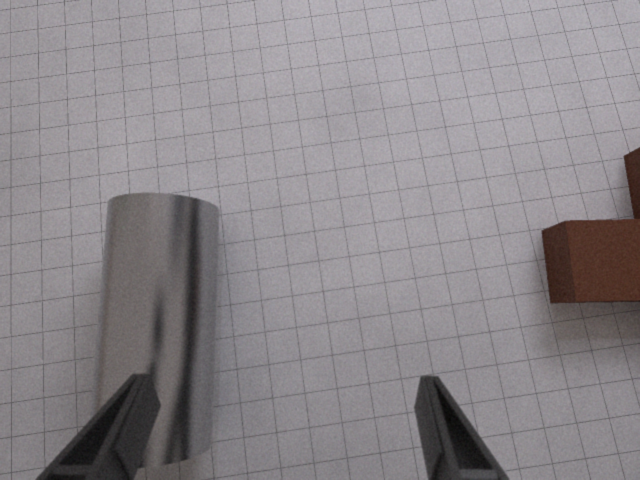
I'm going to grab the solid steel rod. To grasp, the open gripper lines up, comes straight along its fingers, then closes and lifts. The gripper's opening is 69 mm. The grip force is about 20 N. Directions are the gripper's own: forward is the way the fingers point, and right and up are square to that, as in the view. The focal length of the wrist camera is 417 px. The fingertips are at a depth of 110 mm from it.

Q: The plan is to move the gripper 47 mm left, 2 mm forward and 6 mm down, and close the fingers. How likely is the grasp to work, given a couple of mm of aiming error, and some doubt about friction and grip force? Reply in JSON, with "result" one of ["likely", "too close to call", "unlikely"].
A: {"result": "unlikely"}
